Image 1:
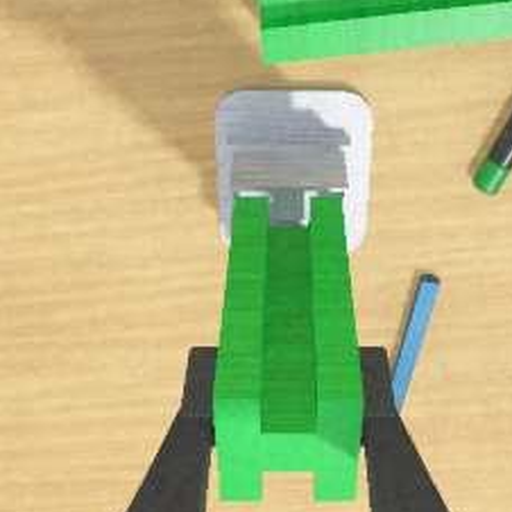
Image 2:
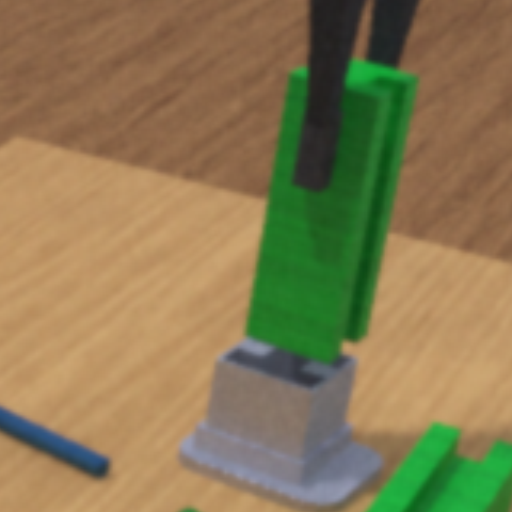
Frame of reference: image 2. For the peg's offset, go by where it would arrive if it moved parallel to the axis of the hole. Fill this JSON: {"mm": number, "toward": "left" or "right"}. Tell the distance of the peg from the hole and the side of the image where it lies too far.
{"mm": 4.1, "toward": "right"}

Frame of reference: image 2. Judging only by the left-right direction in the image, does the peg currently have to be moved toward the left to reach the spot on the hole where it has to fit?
Yes

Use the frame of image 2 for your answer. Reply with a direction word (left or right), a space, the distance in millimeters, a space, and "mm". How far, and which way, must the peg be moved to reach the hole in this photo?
left 4.1 mm

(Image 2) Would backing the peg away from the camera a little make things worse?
No

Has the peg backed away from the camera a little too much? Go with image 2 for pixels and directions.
No
